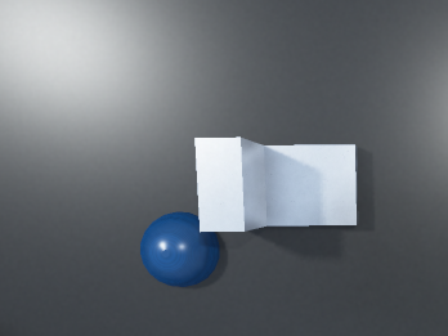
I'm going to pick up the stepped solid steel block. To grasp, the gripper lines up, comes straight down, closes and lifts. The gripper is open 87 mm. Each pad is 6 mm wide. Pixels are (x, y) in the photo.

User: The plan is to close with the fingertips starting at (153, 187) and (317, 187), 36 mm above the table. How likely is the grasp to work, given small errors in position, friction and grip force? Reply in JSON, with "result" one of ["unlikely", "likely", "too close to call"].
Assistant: {"result": "likely"}
